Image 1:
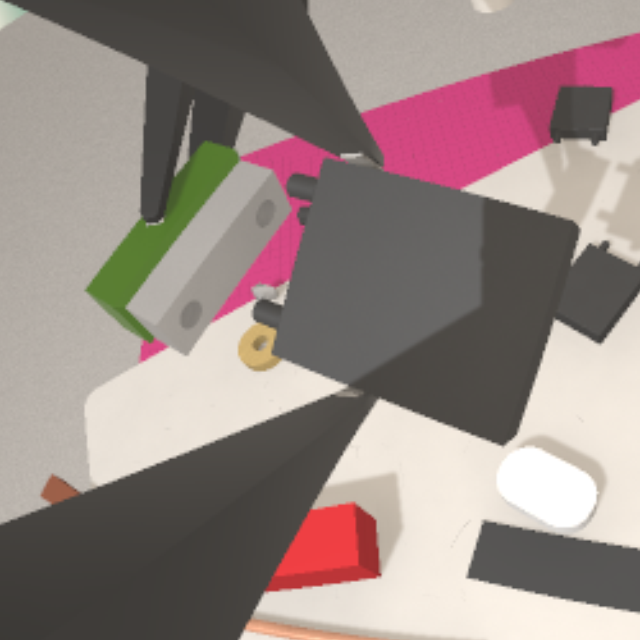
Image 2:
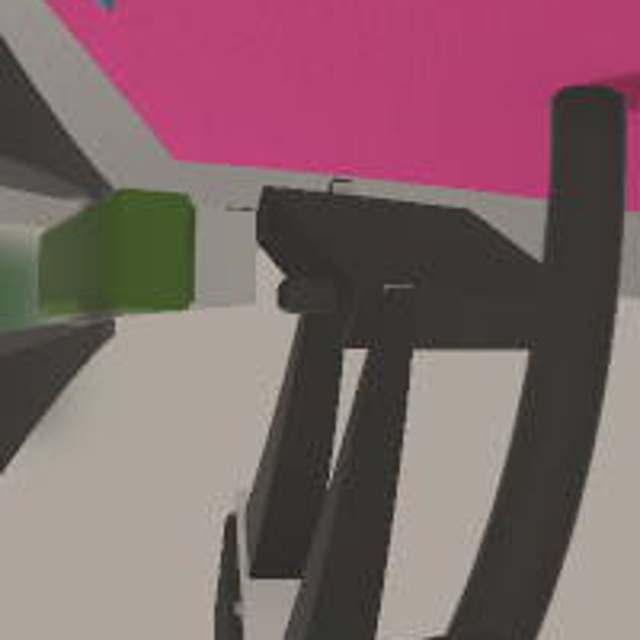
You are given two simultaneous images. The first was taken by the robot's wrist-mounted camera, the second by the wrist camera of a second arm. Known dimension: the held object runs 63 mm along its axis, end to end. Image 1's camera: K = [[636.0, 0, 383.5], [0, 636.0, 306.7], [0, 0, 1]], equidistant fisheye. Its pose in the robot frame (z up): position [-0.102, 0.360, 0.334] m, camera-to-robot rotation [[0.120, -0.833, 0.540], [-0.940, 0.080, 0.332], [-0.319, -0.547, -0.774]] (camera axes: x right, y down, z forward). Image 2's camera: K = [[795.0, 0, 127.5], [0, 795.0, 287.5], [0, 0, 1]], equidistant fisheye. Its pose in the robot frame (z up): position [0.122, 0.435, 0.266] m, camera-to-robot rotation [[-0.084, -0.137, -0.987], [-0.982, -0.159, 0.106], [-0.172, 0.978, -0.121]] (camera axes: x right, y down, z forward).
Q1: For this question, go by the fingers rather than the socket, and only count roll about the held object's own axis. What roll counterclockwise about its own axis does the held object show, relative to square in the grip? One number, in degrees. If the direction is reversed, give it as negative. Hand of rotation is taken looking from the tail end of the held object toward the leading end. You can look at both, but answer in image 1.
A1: -1
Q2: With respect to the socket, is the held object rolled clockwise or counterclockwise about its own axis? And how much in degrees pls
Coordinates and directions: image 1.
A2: 32 deg counterclockwise
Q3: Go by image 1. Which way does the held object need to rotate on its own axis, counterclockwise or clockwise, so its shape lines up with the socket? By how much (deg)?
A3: 32 deg clockwise
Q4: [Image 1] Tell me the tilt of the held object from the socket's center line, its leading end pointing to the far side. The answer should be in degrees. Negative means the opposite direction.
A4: -1
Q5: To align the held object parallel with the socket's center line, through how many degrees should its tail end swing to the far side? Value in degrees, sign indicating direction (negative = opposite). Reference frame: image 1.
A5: -1
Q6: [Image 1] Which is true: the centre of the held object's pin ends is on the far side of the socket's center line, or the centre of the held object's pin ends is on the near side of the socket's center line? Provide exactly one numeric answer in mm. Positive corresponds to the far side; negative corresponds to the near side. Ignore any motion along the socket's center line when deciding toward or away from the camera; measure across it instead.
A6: 5.3
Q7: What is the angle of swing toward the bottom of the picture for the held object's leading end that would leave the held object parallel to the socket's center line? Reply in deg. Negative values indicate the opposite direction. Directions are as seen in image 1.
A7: -3
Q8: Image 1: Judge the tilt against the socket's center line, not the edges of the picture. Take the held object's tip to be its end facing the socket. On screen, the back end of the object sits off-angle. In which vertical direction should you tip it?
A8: Down
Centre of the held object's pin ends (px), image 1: (274, 247)
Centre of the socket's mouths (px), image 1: (229, 262)
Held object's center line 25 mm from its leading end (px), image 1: (370, 277)
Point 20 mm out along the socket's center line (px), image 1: (298, 292)
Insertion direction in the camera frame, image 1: [-0.85, -0.35, 0.40]
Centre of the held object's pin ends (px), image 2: (251, 254)
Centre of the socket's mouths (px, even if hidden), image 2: (198, 268)
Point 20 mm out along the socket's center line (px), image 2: (292, 274)
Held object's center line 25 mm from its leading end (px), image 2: (370, 263)
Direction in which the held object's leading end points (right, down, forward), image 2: [-0.96, -0.05, -0.26]
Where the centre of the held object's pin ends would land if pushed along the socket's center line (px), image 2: (219, 252)
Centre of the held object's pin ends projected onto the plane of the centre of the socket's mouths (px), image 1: (253, 239)
